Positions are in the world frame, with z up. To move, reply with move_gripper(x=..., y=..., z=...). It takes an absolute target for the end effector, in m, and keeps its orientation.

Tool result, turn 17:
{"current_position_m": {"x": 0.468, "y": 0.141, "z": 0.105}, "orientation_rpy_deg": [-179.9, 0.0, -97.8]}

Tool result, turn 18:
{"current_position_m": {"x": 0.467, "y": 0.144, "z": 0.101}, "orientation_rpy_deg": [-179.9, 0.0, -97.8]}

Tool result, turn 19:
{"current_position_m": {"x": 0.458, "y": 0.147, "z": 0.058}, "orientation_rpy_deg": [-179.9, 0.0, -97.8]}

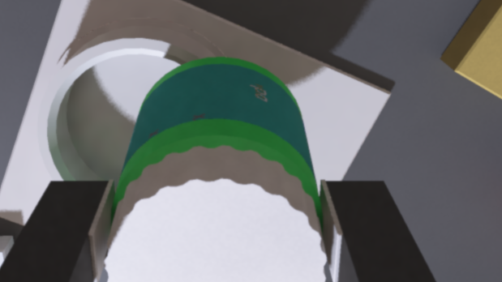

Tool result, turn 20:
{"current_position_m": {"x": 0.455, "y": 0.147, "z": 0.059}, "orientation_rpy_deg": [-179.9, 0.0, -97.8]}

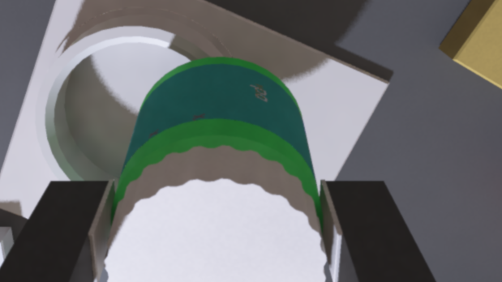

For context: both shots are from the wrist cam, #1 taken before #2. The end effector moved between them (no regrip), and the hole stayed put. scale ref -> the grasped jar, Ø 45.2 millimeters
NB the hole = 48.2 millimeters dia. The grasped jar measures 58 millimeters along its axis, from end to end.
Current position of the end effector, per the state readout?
{"x": 0.455, "y": 0.147, "z": 0.059}
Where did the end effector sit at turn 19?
{"x": 0.458, "y": 0.147, "z": 0.058}
